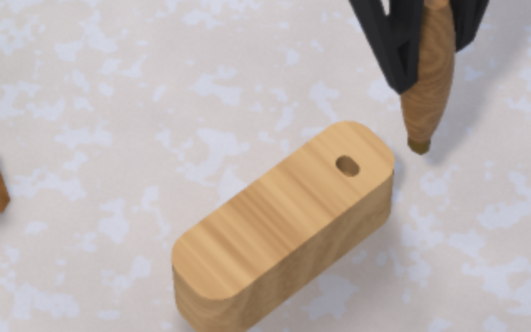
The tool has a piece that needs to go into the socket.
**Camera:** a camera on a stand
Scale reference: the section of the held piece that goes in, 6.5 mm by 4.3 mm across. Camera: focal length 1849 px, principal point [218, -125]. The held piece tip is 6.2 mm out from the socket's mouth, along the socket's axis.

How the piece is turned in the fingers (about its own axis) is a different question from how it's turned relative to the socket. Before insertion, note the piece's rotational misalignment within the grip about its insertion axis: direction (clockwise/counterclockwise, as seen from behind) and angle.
Counterclockwise, 14°

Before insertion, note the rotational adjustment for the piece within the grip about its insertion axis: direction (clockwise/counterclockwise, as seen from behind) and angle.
Clockwise, 14°

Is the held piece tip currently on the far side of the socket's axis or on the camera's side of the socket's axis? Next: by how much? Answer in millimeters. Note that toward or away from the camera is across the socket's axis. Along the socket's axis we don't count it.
3.3 mm to the far side

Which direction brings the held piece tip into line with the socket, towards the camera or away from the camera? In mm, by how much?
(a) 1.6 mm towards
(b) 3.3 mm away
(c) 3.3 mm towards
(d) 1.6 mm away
c

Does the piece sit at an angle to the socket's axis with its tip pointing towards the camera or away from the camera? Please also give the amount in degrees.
0°

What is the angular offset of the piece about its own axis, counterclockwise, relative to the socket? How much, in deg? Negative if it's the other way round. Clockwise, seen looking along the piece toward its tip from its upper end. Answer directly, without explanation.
14

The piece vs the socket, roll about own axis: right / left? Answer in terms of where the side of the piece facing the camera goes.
right

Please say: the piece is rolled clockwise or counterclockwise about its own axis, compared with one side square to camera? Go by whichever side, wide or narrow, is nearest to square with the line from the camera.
clockwise
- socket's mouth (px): [347, 166]
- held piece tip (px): [418, 149]
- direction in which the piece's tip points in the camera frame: [0.02, 0.66, 0.75]
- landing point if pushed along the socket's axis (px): [416, 161]
